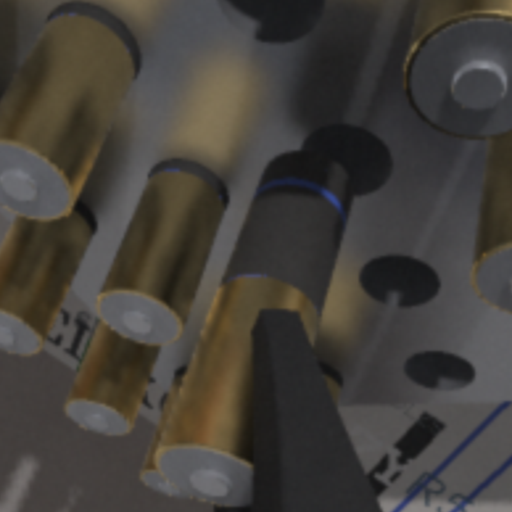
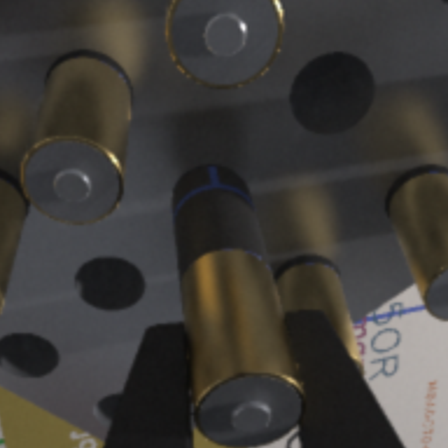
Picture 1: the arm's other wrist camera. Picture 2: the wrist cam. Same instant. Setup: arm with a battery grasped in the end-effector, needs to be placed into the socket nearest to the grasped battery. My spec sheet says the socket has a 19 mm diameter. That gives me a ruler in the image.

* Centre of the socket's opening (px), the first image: (345, 162)
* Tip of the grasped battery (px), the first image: (307, 188)
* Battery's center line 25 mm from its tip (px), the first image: (276, 282)
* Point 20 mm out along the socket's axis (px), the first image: (326, 236)
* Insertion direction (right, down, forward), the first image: [0.24, -0.83, 0.50]
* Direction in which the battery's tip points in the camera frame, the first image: [0.26, -0.79, 0.55]
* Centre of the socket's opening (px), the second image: (210, 199)
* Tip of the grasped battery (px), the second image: (211, 201)
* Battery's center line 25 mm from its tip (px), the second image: (223, 266)
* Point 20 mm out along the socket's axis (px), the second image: (213, 248)
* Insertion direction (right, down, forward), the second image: [-0.06, -0.70, 0.71]
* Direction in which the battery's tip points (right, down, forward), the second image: [-0.11, -0.66, 0.74]
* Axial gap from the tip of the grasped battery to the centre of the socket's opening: 10 mm
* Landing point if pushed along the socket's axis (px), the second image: (209, 177)
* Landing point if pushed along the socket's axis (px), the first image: (317, 151)
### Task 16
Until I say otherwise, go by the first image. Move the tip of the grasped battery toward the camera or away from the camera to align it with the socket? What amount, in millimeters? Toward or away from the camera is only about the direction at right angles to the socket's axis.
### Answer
1 mm away
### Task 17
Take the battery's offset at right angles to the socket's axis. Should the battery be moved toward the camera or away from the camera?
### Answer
away from the camera
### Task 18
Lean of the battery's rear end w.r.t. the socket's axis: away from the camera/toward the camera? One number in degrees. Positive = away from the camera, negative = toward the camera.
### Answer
-4
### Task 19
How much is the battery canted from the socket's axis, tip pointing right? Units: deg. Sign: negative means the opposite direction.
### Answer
+2
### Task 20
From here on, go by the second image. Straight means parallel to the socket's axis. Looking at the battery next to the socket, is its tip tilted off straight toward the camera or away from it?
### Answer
Its tip is tilted off away from the camera.
